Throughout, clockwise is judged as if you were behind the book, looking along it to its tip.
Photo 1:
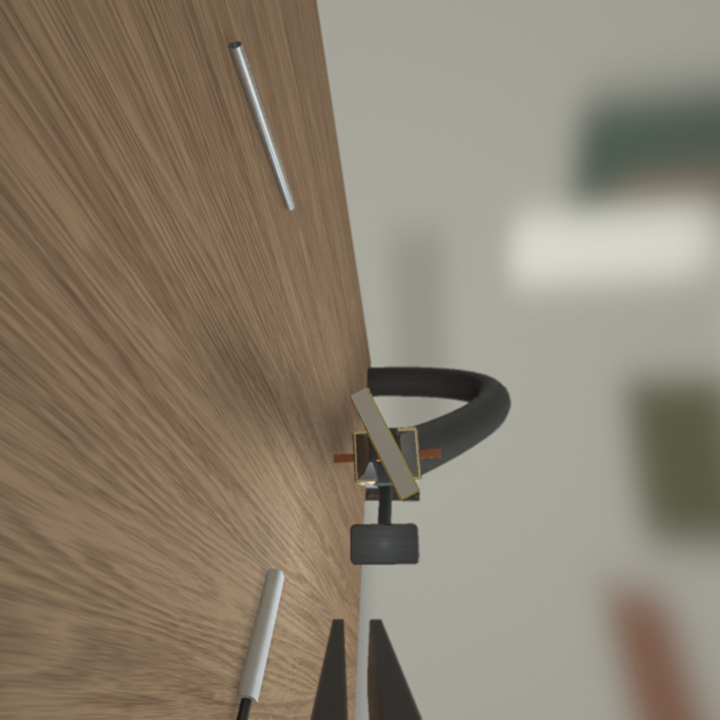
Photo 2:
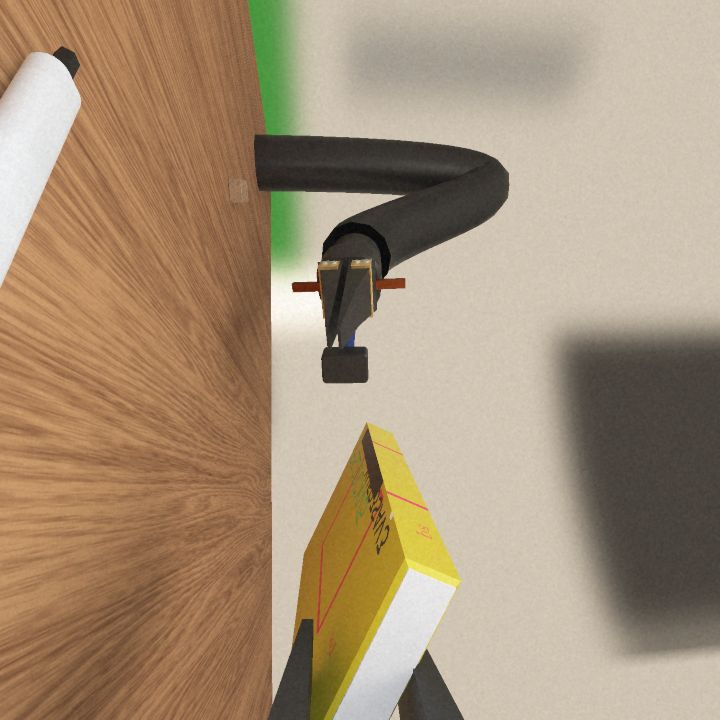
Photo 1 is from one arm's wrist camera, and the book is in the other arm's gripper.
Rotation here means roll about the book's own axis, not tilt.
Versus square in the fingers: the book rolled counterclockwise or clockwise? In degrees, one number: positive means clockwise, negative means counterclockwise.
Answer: 23

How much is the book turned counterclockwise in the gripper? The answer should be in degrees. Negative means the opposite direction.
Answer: -23
